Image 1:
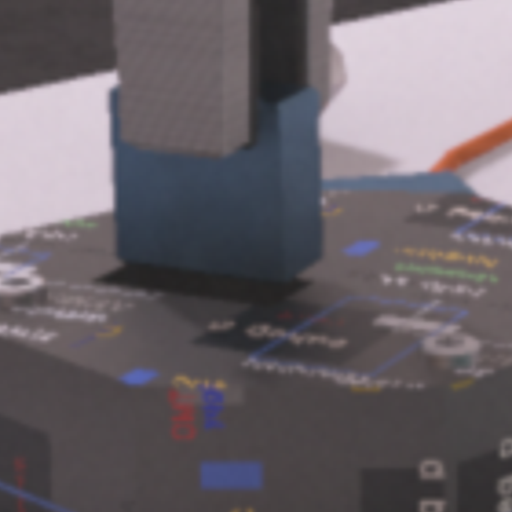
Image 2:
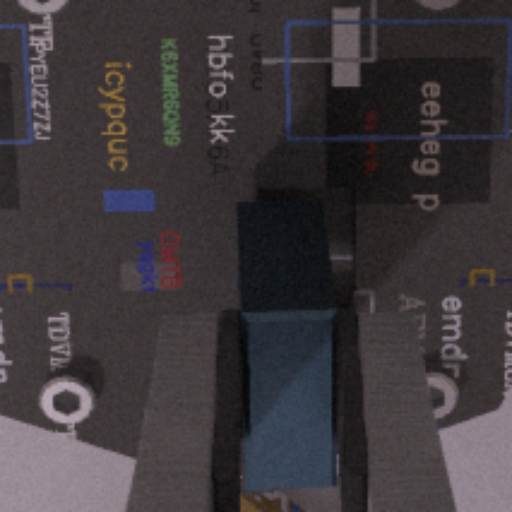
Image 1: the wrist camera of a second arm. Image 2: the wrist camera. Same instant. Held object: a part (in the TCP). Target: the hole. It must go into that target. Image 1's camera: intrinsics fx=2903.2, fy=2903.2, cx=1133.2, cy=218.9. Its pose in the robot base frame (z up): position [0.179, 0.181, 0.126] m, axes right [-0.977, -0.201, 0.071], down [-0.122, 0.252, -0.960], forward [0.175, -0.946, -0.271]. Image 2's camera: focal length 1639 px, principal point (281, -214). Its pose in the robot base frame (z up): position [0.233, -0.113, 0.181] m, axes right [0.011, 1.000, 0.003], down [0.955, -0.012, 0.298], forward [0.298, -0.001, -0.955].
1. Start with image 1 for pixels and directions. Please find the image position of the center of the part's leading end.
(220, 263)

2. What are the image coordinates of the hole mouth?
(203, 281)

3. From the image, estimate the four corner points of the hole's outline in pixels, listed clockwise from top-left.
(88, 282), (139, 256), (317, 280), (271, 307)

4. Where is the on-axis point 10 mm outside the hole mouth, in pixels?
(202, 197)

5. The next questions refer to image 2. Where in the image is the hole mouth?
(306, 276)

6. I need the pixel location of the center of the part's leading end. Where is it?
(280, 280)

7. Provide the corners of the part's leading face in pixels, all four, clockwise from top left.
(242, 203), (316, 201), (316, 353), (245, 356)

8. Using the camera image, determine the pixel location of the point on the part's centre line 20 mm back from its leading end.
(290, 396)

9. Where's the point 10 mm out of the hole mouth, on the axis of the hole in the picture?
(308, 331)

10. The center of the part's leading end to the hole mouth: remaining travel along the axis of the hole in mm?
1.4 mm

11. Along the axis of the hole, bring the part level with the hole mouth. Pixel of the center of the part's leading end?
(280, 272)

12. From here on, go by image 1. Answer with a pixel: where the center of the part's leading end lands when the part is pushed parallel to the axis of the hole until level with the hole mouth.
(221, 275)

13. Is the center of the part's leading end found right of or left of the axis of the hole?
Right

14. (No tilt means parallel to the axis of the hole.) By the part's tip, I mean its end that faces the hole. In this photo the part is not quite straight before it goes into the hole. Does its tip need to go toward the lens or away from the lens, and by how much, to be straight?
Toward the lens, 2°

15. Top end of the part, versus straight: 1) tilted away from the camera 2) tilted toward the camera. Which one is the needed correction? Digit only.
1

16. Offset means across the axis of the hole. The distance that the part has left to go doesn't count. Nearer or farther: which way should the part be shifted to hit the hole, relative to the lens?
Nearer
